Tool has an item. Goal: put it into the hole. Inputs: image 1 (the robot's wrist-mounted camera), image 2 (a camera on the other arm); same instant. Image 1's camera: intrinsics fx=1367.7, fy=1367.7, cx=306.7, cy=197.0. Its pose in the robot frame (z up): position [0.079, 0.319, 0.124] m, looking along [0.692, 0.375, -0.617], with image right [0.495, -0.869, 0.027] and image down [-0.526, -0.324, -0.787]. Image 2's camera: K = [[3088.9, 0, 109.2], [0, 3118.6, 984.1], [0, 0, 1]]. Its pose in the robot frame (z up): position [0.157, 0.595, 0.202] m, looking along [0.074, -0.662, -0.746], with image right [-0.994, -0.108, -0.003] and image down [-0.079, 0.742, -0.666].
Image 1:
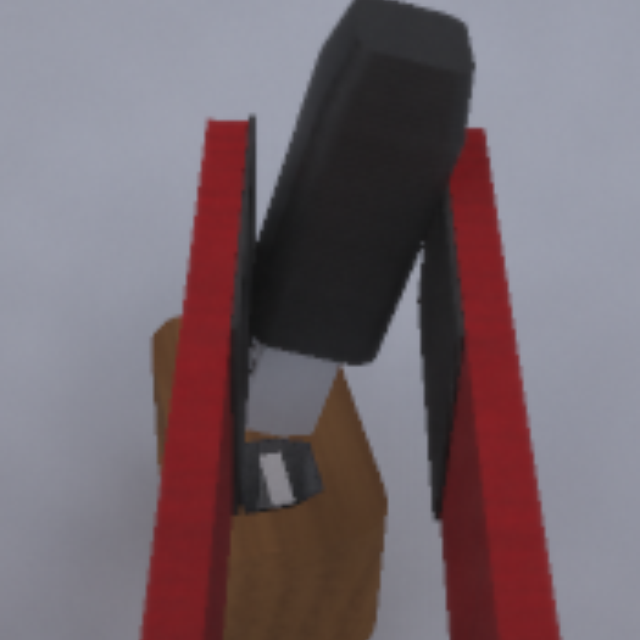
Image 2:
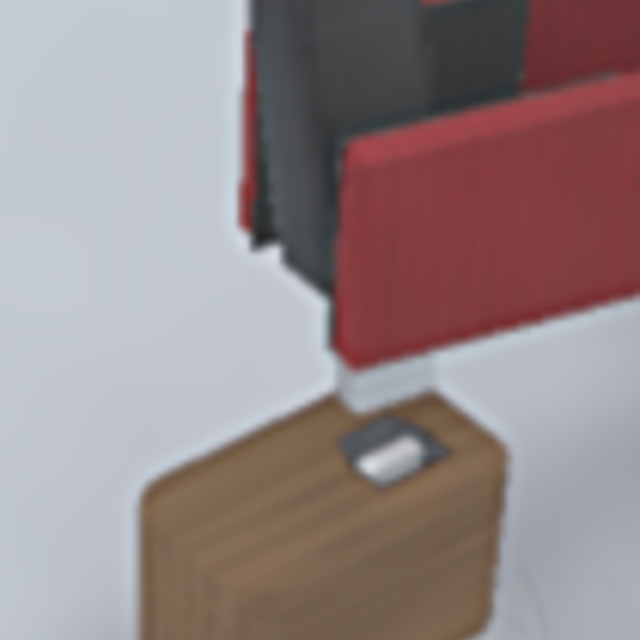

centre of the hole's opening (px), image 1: (276, 472)
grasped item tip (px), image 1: (275, 407)
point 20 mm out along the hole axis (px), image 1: (279, 325)
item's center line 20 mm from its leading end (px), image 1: (334, 246)
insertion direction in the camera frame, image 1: [-0.03, 0.79, 0.62]
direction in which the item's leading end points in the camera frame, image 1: [-0.28, 0.80, 0.54]
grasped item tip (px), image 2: (380, 388)
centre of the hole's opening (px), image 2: (389, 448)
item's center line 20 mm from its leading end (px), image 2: (355, 180)
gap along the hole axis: 7.6 mm
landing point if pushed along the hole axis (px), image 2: (375, 454)
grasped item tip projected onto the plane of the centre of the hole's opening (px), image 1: (274, 460)
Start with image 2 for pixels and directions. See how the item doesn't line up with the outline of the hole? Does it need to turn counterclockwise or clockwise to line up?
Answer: counterclockwise
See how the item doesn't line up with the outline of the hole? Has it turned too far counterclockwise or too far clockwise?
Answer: clockwise
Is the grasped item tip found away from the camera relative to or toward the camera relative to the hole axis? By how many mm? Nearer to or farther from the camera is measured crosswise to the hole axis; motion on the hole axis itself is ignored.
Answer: 1.0 mm toward
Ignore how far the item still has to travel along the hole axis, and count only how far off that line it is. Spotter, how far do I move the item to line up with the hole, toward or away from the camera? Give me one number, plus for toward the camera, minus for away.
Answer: -1.0 mm
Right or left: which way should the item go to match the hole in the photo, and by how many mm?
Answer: Right, 1.2 mm
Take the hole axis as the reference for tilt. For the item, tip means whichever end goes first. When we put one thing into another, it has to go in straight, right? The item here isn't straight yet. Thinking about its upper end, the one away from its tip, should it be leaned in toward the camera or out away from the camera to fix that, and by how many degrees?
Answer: In toward the camera, 11 degrees.
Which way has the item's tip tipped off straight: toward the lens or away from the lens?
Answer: Toward the lens, by 11°.
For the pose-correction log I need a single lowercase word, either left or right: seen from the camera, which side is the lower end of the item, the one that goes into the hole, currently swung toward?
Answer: right
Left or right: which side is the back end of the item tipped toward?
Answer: Left
